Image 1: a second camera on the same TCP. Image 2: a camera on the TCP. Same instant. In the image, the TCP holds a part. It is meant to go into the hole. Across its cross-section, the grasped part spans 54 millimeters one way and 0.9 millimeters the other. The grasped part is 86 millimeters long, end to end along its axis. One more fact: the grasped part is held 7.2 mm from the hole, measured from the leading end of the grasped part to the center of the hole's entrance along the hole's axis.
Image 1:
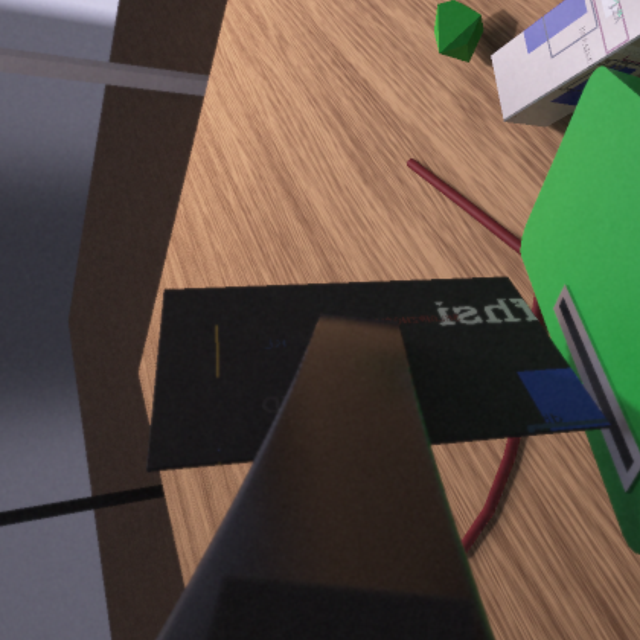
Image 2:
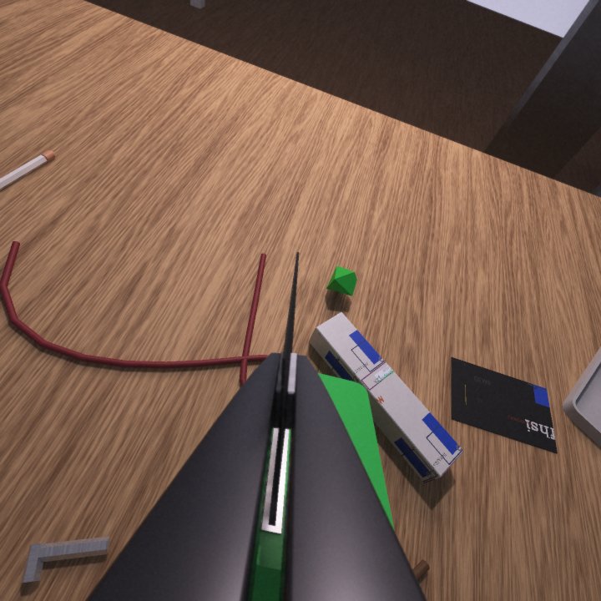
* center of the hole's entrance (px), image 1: [590, 370]
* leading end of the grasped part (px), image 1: [552, 341]
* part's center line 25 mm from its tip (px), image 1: [447, 347]
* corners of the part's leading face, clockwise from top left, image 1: [510, 279], [607, 419], [606, 423], [509, 282]
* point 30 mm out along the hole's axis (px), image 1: [460, 338]
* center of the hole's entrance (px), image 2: [277, 465]
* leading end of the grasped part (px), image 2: [283, 441]
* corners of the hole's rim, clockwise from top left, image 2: [279, 420], [284, 421], [275, 526], [268, 524]
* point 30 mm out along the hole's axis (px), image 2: [294, 417]
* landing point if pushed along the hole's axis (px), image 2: [279, 452]
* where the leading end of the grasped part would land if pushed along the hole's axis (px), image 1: [581, 348]
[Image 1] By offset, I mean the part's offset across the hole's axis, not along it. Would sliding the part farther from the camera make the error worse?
Yes
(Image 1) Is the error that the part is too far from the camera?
Yes
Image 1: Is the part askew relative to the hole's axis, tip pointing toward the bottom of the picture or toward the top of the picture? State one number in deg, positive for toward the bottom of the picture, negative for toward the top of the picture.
-16
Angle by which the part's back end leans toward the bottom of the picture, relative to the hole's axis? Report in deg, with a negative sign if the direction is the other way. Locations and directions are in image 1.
16
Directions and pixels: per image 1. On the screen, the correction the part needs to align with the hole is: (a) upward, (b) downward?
(b) downward
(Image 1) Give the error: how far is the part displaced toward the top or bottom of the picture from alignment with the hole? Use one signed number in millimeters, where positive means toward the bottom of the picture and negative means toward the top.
-4.2 mm
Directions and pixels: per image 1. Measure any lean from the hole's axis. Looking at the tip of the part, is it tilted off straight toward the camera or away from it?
Away
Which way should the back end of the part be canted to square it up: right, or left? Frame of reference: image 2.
It should be canted right.
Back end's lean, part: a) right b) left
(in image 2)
b
